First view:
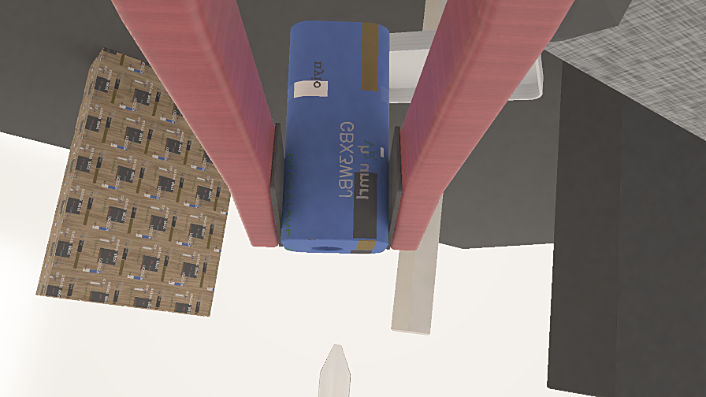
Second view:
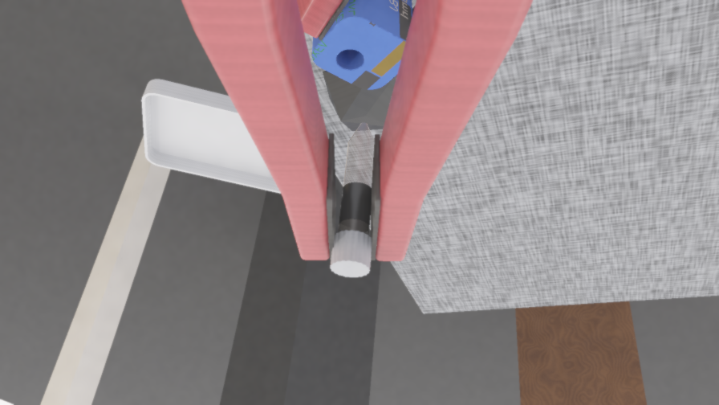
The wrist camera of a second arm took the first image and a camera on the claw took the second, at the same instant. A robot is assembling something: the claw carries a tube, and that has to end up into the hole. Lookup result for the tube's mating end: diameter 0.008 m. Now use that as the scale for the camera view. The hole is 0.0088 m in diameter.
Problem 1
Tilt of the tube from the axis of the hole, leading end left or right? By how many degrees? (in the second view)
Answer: 4 degrees right
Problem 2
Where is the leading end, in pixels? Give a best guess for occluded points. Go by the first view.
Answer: (337, 344)
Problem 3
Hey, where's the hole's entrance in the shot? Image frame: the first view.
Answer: (326, 249)
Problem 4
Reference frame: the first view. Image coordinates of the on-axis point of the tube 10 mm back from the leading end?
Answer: (334, 384)
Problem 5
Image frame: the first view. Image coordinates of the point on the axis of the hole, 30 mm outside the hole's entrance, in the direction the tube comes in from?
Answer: (323, 363)
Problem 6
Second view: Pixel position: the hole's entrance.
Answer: (350, 60)
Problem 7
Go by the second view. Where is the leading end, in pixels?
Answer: (363, 124)
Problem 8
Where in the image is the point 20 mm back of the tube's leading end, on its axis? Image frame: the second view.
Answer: (358, 182)
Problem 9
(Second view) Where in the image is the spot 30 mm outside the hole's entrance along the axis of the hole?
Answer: (348, 137)
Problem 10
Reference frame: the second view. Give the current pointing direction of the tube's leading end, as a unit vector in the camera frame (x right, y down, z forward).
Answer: [0.08, -0.86, 0.51]
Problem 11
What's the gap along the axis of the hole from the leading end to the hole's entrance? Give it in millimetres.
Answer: 25 mm
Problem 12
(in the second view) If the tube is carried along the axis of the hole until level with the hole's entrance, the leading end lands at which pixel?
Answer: (364, 60)
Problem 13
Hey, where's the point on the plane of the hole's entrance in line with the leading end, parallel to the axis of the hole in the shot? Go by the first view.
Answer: (339, 248)
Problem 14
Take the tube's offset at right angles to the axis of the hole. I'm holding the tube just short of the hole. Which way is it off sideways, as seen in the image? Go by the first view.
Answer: Right.
